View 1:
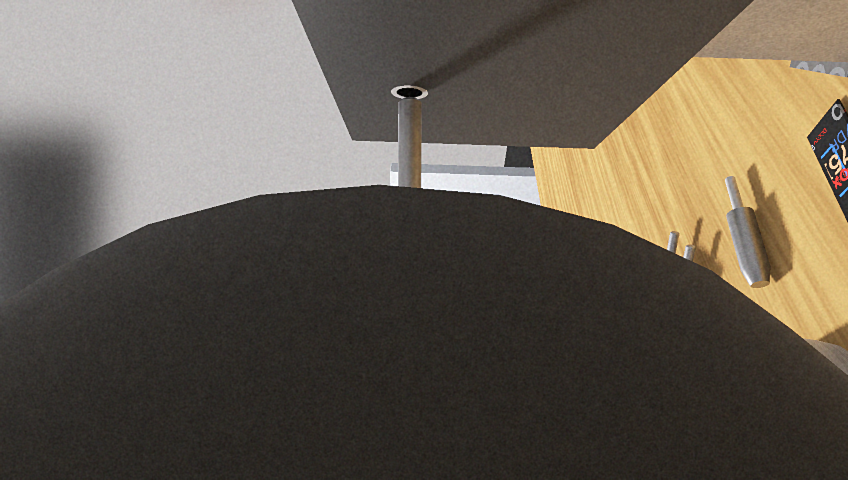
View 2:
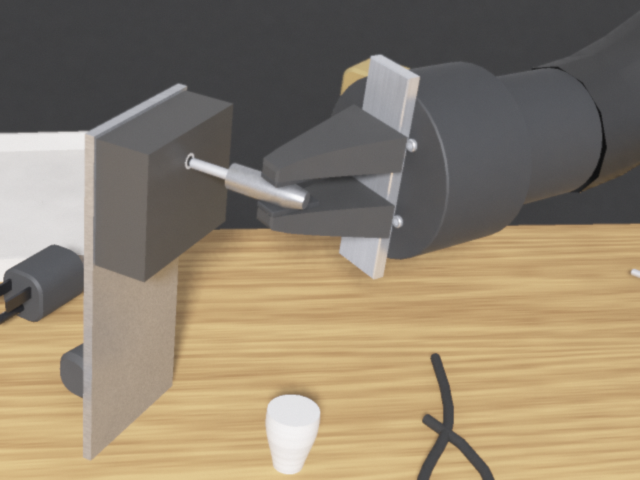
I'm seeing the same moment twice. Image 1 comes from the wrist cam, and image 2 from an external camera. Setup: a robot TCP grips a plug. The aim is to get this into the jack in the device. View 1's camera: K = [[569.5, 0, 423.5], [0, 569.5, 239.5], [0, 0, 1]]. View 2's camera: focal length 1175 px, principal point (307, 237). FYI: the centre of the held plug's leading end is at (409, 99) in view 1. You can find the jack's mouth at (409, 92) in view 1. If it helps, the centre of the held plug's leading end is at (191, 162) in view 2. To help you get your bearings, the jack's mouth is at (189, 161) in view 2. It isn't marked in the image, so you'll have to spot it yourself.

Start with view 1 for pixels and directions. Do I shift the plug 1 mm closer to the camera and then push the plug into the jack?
Not yet. Swing the plug's rear end 2° left, pivoting on its tip. Then make that move, and slide it straight in.

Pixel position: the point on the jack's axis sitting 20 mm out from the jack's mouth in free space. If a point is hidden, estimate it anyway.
(404, 207)

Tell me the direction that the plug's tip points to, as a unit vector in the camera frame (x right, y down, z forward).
[0.00, -0.99, 0.13]

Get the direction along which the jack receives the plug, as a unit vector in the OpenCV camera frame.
[0.04, -0.99, 0.12]

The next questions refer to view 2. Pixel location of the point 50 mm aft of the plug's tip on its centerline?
(305, 200)

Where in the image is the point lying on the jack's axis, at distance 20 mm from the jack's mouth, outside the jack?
(234, 174)

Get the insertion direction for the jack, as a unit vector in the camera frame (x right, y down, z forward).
[-0.89, -0.28, 0.35]

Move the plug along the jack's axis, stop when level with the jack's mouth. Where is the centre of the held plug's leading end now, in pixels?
(188, 161)

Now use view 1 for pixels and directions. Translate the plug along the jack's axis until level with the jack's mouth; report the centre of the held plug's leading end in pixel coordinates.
(410, 93)
